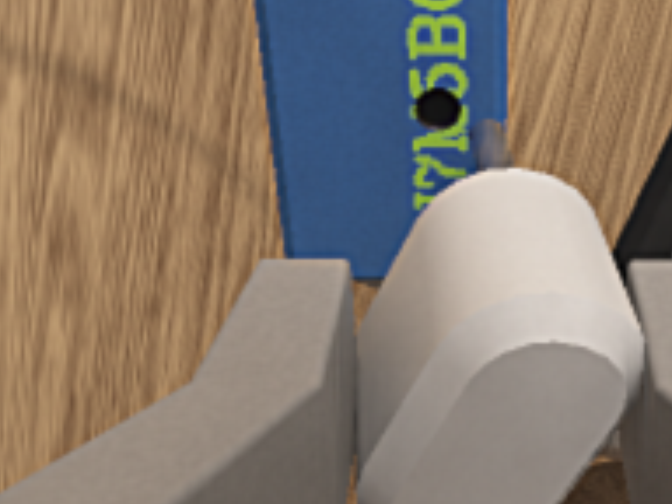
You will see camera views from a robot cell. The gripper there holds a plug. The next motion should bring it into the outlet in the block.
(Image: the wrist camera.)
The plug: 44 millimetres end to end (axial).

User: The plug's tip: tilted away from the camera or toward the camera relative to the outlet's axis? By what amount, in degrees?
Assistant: Toward, 3 degrees
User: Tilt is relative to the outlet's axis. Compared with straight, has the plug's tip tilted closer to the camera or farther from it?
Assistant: Closer to the camera.
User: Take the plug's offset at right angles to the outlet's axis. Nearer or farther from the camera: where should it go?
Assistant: farther
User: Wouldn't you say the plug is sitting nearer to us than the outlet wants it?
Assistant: Yes
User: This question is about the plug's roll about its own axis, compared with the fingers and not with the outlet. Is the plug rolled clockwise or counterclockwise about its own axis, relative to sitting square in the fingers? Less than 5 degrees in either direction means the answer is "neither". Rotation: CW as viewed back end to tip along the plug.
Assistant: Clockwise
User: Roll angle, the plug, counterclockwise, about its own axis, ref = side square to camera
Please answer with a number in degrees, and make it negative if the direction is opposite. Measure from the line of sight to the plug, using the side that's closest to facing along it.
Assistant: -35
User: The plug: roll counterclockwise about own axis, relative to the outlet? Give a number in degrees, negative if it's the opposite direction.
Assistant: -26
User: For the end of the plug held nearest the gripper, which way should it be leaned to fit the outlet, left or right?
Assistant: left
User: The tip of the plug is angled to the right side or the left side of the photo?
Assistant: It is angled to the left side.
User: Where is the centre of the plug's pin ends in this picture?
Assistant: (452, 192)
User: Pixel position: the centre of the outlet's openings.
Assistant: (439, 173)
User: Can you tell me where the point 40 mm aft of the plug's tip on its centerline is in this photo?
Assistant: (497, 429)
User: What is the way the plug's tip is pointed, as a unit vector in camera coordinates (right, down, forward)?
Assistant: [-0.12, -0.55, 0.83]
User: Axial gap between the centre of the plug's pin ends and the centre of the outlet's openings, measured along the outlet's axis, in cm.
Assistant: 0.86 cm
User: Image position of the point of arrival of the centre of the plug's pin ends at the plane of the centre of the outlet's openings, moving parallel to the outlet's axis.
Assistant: (455, 161)
